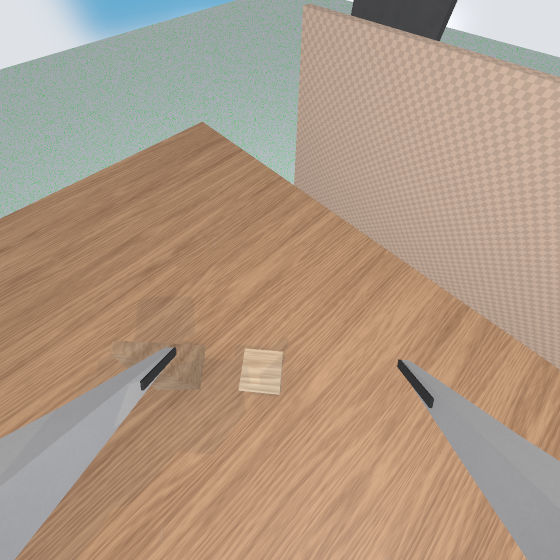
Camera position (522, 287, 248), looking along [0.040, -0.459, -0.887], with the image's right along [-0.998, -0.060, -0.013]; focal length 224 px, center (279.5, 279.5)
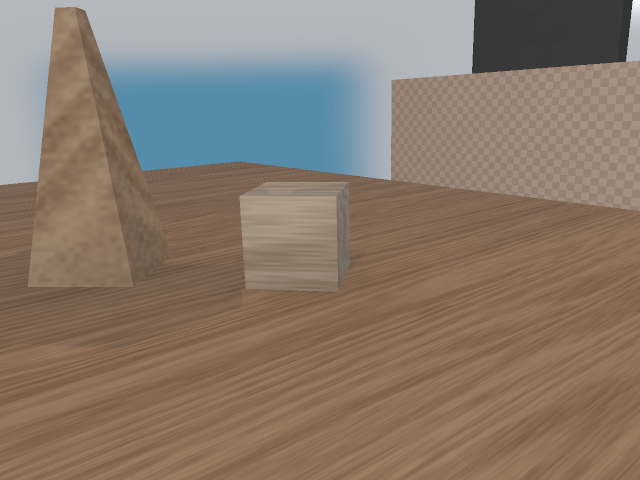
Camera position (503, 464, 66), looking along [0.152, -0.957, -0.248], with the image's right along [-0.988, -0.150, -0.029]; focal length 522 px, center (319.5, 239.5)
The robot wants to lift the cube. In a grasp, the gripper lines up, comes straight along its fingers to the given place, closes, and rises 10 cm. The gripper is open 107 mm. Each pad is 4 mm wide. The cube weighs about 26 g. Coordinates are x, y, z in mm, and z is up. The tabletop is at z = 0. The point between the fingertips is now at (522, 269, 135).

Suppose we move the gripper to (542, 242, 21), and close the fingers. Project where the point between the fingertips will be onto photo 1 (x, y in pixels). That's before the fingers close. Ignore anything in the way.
(265, 344)

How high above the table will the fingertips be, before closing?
21 mm

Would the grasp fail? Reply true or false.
false
